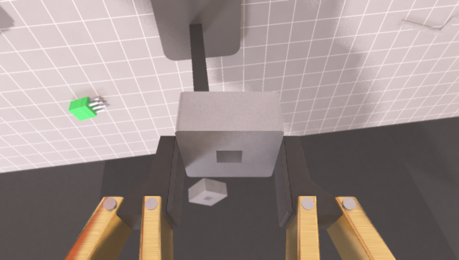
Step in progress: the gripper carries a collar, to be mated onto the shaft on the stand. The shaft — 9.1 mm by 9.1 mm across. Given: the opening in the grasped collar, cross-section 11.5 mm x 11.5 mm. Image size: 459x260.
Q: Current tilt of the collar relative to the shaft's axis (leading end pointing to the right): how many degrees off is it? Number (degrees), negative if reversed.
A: 7
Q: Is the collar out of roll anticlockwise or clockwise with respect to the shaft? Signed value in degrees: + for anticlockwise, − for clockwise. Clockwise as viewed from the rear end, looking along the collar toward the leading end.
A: -1
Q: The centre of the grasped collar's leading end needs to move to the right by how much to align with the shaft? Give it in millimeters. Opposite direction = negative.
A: -12.9
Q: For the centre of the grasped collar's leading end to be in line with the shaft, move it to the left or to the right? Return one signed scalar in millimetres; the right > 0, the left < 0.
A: -12.9
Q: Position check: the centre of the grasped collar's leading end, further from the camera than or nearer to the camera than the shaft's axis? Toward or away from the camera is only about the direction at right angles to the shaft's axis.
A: Nearer
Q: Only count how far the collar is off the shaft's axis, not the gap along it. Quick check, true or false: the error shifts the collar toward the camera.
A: True
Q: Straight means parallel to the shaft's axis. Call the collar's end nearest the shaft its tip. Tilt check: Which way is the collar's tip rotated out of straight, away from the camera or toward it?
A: The tip is rotated 2° toward the camera.
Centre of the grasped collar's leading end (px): (229, 120)
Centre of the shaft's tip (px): (202, 95)
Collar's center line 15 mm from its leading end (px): (229, 147)
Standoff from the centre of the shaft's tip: 34.4 mm
